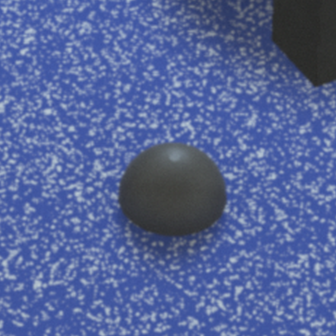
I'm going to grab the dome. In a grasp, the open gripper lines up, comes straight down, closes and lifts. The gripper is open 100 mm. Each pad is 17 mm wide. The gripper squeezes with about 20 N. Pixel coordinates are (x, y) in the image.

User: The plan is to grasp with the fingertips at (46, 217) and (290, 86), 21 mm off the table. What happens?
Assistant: The fingers miss it, and close on air.
